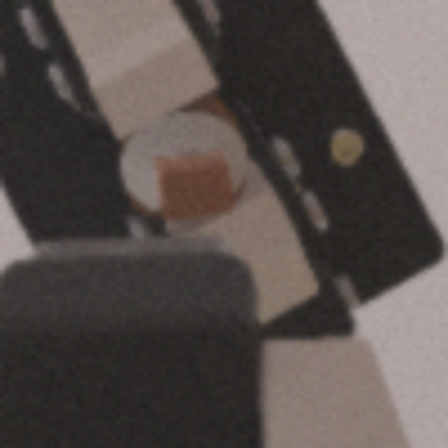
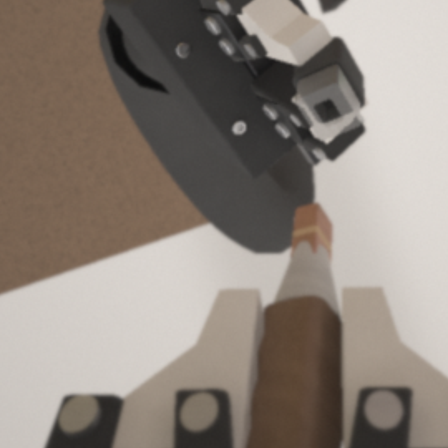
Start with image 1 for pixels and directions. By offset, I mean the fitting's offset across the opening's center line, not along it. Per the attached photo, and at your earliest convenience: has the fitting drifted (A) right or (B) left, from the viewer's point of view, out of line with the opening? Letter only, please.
A
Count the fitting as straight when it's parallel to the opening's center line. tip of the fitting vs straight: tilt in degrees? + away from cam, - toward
-4.5°
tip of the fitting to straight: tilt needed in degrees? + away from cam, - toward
+4.5°
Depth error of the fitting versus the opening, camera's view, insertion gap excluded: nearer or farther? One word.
nearer
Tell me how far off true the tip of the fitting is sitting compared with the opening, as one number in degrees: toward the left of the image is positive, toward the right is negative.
-4.1°
